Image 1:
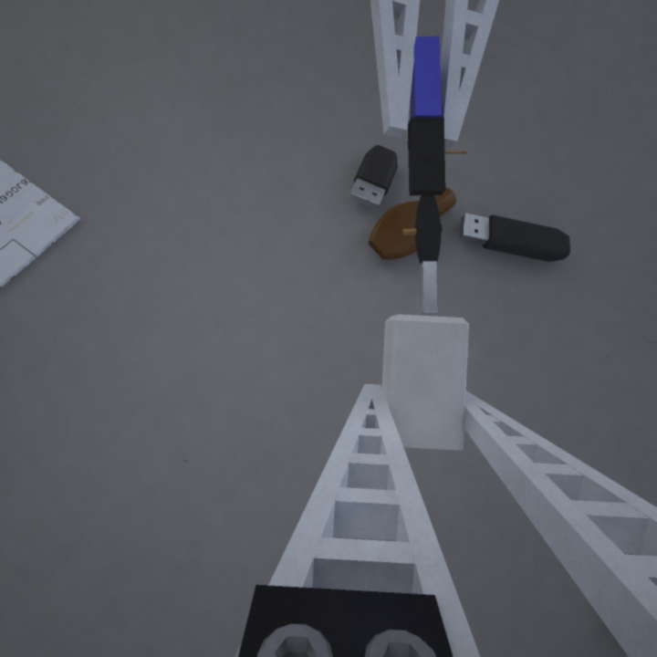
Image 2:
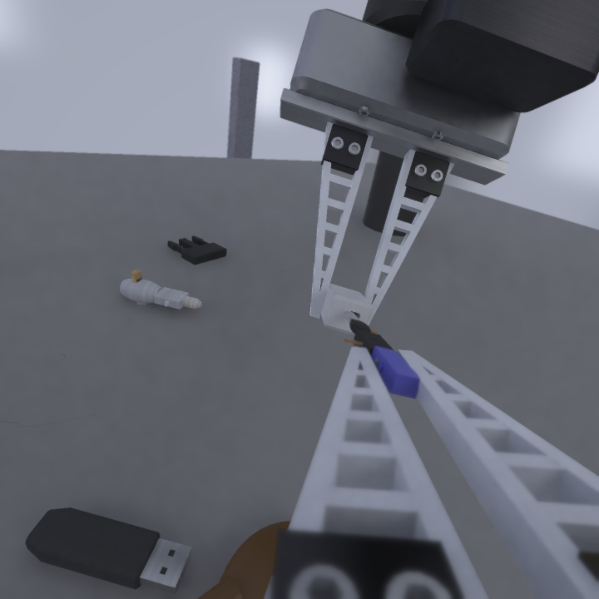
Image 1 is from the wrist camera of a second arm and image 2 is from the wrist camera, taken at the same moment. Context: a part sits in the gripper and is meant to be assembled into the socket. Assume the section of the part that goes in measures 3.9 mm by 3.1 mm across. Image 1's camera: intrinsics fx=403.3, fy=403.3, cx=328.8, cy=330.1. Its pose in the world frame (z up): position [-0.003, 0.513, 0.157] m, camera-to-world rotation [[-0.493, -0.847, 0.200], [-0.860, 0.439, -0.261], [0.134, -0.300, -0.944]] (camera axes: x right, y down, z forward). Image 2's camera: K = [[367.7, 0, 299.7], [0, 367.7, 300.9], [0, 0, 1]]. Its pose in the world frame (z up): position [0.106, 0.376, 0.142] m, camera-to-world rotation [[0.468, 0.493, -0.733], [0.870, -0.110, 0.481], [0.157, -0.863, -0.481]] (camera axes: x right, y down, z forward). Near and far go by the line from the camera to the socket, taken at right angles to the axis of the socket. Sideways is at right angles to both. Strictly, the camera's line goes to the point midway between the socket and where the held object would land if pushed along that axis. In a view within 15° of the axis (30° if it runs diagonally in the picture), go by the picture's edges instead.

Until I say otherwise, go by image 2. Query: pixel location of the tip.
(348, 314)
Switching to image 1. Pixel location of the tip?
(429, 313)
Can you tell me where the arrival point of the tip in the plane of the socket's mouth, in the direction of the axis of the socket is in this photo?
(429, 317)
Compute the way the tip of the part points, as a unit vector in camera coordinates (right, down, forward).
[0.02, 1.00, -0.01]
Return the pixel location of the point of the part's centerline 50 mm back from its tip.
(425, 108)
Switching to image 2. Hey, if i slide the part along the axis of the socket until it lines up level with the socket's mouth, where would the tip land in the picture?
(348, 313)
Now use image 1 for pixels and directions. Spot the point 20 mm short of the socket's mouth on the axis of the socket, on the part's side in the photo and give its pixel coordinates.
(422, 234)
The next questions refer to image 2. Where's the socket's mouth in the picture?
(354, 315)
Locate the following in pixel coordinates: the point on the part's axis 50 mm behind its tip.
(385, 360)
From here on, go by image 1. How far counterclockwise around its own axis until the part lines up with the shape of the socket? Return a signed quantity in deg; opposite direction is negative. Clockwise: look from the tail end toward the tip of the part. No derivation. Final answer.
-2
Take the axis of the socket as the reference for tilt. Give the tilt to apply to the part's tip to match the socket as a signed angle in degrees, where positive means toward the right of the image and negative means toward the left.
-4°
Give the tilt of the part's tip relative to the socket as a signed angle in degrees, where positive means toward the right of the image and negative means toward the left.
+4°
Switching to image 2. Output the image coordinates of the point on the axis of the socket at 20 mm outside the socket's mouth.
(363, 329)
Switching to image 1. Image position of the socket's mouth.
(418, 316)
